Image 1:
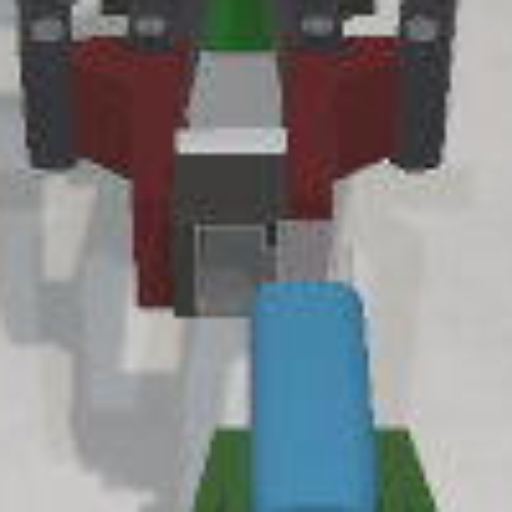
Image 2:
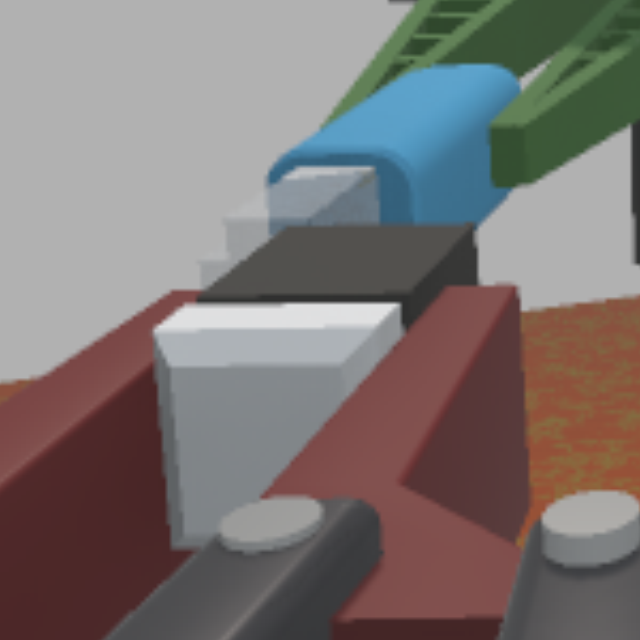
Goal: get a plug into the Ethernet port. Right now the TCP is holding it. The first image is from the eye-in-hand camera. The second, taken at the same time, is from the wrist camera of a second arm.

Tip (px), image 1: (303, 257)
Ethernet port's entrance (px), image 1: (230, 270)
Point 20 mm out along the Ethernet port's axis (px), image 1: (228, 369)
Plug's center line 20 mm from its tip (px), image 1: (307, 356)
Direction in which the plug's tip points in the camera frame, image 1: [0.00, -0.67, 0.74]
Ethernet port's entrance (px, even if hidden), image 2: (389, 315)
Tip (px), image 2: (272, 291)
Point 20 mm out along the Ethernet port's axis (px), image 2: (465, 235)
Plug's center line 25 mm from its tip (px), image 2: (382, 198)
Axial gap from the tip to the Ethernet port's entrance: 0.1 mm
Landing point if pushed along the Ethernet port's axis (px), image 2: (271, 292)
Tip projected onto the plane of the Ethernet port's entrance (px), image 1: (303, 257)
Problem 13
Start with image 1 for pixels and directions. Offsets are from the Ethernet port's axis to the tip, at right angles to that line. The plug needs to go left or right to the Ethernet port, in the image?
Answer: Left
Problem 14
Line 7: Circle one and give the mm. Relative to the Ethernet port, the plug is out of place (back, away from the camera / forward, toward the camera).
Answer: Forward, toward the camera, 1.9 mm
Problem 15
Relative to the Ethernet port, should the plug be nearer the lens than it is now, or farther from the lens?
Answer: Farther
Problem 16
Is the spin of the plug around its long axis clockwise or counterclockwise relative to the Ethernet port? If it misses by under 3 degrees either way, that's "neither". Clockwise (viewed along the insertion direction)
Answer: neither
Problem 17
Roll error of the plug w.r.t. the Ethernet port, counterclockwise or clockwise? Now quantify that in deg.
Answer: 0 degrees
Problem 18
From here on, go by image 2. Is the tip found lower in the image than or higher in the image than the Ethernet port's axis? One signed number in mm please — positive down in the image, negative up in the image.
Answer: -1.9
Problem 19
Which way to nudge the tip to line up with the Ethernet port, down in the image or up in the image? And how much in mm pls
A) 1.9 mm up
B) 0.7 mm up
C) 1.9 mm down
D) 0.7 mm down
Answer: C
